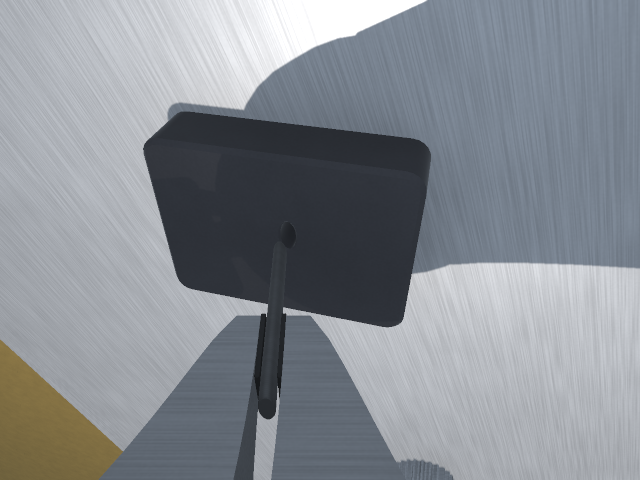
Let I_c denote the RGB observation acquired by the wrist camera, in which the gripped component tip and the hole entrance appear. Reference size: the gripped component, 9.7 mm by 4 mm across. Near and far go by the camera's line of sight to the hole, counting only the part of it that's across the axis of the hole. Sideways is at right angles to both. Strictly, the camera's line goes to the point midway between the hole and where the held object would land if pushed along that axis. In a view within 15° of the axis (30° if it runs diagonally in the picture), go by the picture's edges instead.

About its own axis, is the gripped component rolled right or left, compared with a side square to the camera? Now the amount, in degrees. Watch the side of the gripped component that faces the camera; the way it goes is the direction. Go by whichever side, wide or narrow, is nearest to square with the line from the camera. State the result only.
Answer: Left, 6°

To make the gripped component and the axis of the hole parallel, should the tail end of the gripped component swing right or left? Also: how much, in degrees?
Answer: Left, 14°

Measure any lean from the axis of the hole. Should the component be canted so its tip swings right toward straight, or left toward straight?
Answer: Right

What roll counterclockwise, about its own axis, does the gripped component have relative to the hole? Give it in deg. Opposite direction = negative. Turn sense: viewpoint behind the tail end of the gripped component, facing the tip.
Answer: 0
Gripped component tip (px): x=280, y=252
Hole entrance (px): x=287, y=236
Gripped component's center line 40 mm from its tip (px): x=270, y=370
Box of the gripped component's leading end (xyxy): [273, 241, 286, 263]
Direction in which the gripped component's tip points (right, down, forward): [0.00, -0.66, 0.75]
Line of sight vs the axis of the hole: 44°
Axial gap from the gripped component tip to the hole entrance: 6.9 mm
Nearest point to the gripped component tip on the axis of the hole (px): x=280, y=251
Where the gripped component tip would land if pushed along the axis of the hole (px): x=287, y=238
